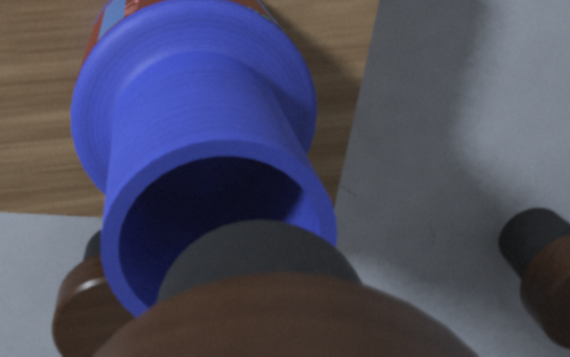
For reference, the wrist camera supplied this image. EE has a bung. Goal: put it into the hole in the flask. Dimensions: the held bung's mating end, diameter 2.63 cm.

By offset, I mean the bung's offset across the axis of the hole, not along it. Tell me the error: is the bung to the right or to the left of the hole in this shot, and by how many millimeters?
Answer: To the right, 2.9 millimeters

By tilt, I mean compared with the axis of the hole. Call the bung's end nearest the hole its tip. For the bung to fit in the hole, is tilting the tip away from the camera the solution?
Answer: No

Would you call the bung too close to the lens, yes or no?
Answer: No

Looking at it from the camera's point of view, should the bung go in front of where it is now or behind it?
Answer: front

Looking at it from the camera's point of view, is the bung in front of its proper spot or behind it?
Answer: behind

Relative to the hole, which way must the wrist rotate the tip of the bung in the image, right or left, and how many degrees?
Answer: Left, 5 degrees

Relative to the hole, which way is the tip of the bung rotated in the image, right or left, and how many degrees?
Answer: Right, 5 degrees

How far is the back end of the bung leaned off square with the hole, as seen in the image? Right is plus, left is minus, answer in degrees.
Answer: -5°
